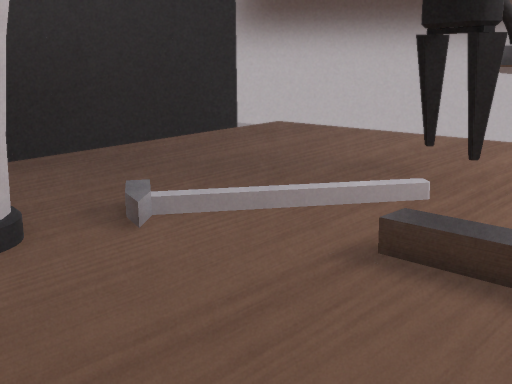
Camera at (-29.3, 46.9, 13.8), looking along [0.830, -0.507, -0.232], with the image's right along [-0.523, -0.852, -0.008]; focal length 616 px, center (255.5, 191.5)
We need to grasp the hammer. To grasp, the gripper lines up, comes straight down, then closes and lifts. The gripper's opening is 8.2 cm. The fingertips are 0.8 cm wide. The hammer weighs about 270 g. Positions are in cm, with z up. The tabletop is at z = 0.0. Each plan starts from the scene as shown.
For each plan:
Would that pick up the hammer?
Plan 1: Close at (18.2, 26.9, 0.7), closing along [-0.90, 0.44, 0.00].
Yes
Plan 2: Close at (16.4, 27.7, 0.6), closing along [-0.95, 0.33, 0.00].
Yes
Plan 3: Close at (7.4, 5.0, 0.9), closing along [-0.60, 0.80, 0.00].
No
